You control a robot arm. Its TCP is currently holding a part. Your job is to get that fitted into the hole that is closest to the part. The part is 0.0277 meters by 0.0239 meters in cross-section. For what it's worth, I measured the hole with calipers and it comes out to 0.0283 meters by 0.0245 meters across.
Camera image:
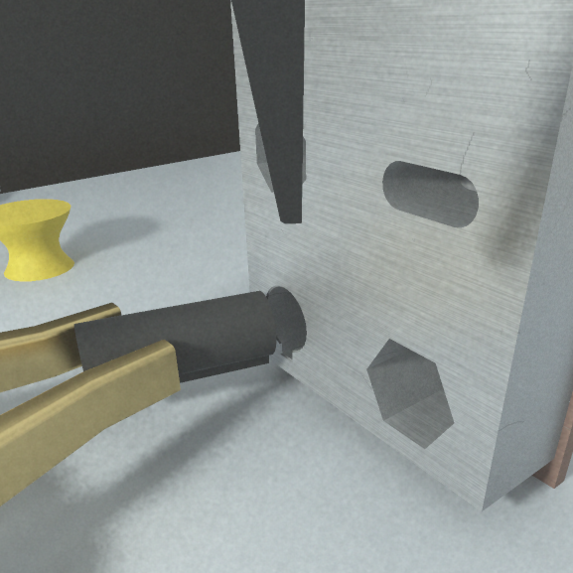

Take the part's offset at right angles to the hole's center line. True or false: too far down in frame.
False

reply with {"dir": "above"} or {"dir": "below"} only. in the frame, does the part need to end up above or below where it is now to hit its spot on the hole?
{"dir": "below"}

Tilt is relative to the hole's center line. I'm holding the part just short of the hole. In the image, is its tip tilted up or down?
Down

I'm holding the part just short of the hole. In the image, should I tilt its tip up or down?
Up

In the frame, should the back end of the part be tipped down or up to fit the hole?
down

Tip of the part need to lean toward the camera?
No

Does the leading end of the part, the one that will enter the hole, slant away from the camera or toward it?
toward

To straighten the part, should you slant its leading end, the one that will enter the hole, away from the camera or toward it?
away

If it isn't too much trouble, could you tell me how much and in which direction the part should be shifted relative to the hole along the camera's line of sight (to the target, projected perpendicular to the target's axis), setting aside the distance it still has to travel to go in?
4.1 mm toward the camera

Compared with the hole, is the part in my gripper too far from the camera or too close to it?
It's too far from the camera.
